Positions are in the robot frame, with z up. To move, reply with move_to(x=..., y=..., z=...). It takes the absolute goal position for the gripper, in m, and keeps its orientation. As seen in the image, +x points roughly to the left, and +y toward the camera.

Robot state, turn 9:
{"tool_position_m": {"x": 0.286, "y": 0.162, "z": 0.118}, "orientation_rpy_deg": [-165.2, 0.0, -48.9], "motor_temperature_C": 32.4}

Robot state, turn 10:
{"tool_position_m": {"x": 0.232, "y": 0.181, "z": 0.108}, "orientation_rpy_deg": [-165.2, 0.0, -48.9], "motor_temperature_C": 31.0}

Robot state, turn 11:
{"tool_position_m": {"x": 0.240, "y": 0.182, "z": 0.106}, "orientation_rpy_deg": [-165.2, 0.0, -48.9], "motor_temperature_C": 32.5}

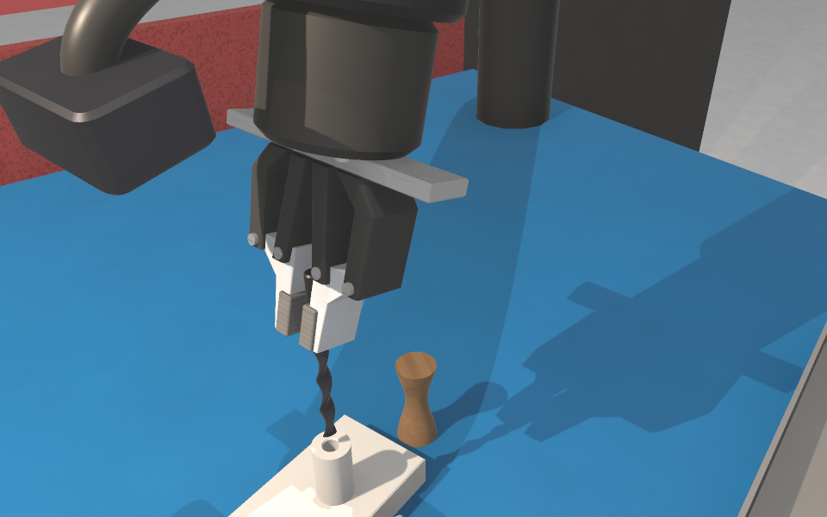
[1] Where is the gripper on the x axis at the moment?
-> 0.240
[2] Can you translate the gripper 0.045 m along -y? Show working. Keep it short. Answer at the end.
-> Now at {"x": 0.240, "y": 0.182, "z": 0.106}
Move by {"x": 0.000, "y": -0.045, "z": 0.000}
x: 0.240 + 0.000 = 0.240
y: 0.182 - 0.045 = 0.137
z: 0.106 + 0.000 = 0.106
Answer: move_to(x=0.240, y=0.137, z=0.106)
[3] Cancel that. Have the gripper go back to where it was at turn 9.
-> move_to(x=0.286, y=0.162, z=0.118)
